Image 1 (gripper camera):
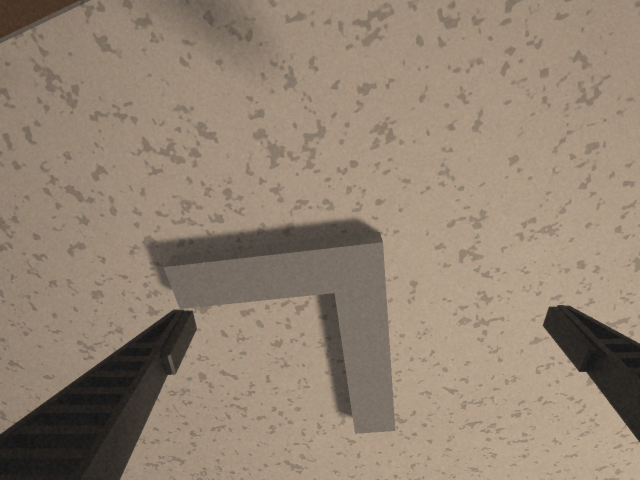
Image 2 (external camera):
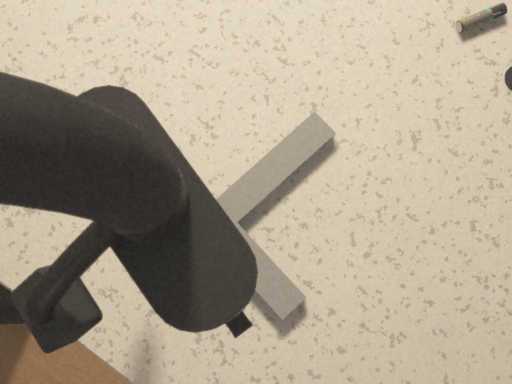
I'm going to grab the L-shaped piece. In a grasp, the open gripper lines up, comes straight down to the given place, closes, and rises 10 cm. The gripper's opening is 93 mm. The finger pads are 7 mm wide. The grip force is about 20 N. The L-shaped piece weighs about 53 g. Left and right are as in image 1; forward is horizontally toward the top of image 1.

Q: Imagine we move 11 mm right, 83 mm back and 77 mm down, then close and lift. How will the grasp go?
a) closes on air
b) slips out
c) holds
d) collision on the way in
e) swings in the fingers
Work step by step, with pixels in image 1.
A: Open fingertips: (281, 345) and (447, 344)
Their height above the table: 4 mm
Way in: clear.
The fingers overlap it by 7 mm from their tips.
Width at the pads: 25 mm
Once gripped, the pads press on it about 5° from head-on.
Weight: about 53 g
Center of mass: (326, 321), 30 mm horizontally from the middle of where it's gripped
The pads can hold that.
Answer: c

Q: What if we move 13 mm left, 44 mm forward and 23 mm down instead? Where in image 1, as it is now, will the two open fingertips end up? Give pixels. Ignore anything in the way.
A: (149, 135) and (495, 127)

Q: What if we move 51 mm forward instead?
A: (156, 122) and (618, 111)
